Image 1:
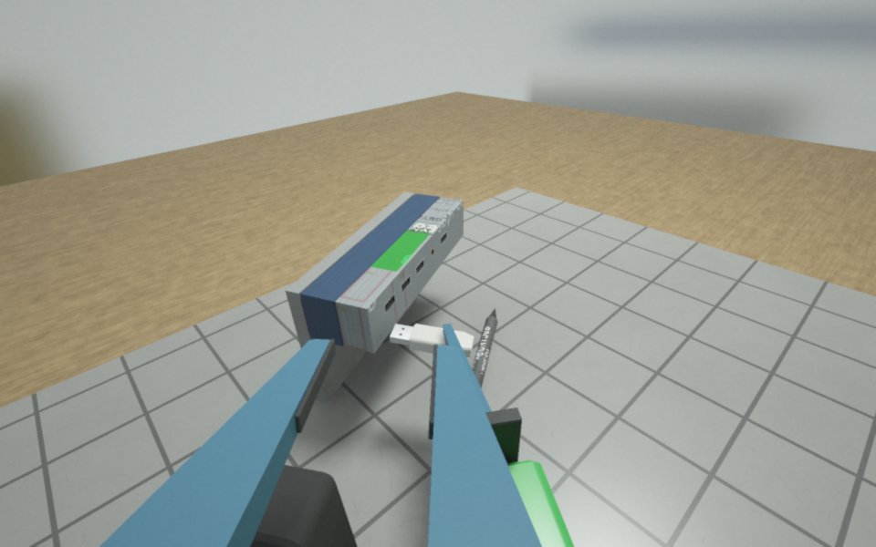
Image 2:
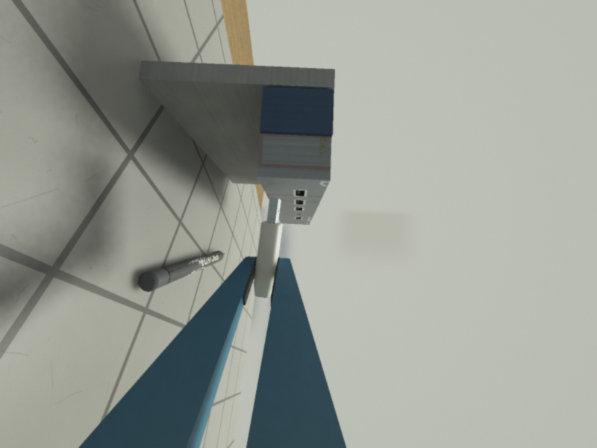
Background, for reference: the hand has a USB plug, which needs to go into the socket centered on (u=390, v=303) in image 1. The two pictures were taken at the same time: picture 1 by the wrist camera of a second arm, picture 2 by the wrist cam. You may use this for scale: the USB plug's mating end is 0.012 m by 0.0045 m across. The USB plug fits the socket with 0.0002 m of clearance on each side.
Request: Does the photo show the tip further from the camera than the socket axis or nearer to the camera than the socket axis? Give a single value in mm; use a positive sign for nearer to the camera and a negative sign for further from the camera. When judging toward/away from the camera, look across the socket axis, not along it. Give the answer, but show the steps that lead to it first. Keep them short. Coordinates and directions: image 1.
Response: Image 1: tip at (392, 332), socket at (390, 303)
Image 2: tip at (275, 198), socket at (300, 193)
Let g be the gap along the axis, d the offset away from image 1's camera, and s the offset downward in image 1
s ≈ 16.8 mm
In image 1 it looks 5.4 mm out along the axis: 0.91 g + 0.42 d - 0.01 s = 5.4
In image 2 it looks -12.1 mm across the axis (right is positive): -0.67 d - 0.74 s = -12.1
Solving: g = 6.3 mm, d = -0.5 mm
Answer: 0.5
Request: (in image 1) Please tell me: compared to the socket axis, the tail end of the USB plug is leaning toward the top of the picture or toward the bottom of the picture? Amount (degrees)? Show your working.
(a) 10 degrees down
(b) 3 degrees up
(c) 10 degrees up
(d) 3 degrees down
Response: Tip at (392, 332)
30 mm back along its center line: (442, 341)
If it were straight, that would be at (439, 344)
The difference has a component of 2.8 px toward the top of the picture
At about 1.75 px/mm, that's 2.8 / 1.75 = 1.6 mm
Its tail end leans asin(1.6 / 30) = 3° that way, so its tip points toward the bottom of the picture
Answer: b
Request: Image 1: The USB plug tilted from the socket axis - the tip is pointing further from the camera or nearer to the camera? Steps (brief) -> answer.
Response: If it were straight, the USB plug would be seen about 66° from end-on
It's seen about 77° from end-on
Its tail end leans 77 - 66 = 11° further from the camera, so its tip points nearer to the camera
Answer: nearer
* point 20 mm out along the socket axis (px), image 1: (420, 309)
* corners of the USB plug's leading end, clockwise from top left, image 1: (395, 323), (395, 329), (389, 342), (389, 336)
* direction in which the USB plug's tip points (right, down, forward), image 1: [-0.98, -0.15, 0.15]
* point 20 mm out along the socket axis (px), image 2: (298, 229)
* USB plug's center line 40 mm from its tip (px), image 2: (265, 277)
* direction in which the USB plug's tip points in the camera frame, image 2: [0.13, -0.99, -0.04]
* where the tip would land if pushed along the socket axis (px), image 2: (276, 186)
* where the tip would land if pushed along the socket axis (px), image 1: (383, 330)
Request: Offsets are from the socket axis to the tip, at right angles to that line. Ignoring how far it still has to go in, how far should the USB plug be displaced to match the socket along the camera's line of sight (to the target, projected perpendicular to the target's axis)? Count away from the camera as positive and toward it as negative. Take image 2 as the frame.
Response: +11.0 mm
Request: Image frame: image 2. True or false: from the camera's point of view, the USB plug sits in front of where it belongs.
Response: True
